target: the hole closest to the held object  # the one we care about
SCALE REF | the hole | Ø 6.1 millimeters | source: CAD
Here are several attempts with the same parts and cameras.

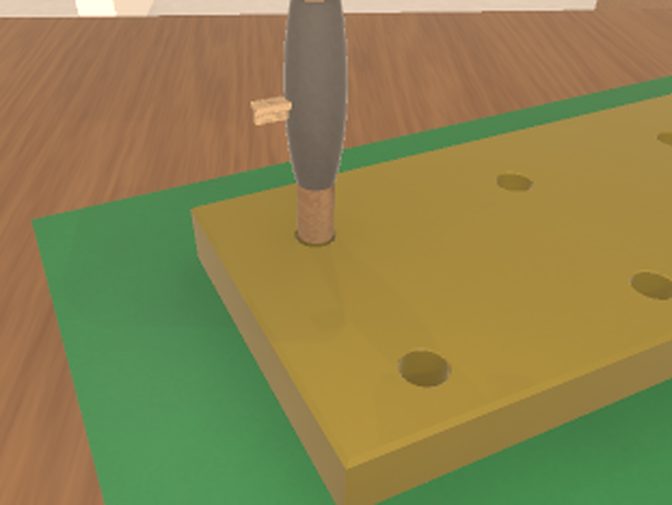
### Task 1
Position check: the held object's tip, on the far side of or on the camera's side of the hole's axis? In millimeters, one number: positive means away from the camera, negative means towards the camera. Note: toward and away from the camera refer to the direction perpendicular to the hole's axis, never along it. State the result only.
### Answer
0.0
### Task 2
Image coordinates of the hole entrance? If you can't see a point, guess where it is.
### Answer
[315, 234]
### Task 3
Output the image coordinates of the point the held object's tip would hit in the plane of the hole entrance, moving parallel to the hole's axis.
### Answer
[315, 234]
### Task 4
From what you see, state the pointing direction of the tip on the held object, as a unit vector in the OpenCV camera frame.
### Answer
[0.00, 0.72, 0.69]

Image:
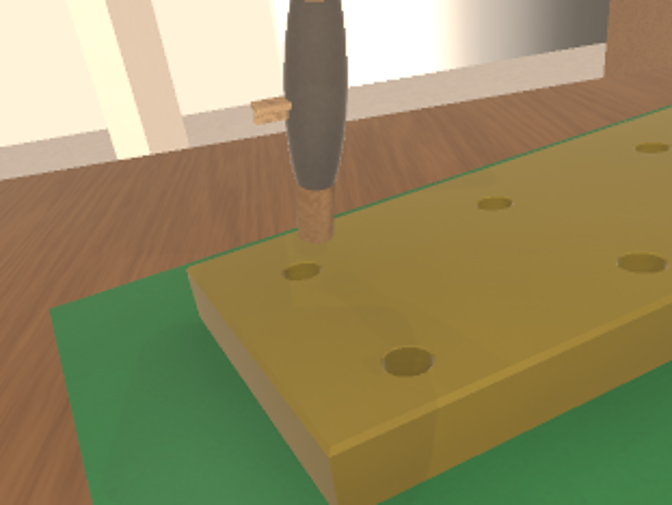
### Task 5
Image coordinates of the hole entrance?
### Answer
[301, 270]
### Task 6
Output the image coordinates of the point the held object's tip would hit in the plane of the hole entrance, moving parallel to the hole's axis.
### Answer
[321, 267]
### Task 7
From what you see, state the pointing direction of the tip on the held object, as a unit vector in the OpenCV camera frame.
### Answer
[0.00, 0.72, 0.69]

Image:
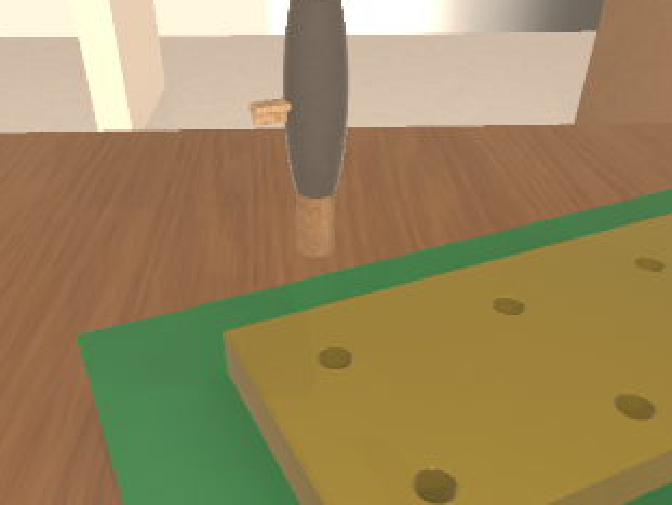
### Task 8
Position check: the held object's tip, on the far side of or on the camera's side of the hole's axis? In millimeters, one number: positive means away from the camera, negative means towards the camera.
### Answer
-3.1
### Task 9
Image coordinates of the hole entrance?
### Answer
[335, 357]
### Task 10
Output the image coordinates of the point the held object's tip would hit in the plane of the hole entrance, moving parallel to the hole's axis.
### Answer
[315, 368]
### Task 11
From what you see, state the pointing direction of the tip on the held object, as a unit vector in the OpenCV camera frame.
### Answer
[0.00, 0.79, 0.61]
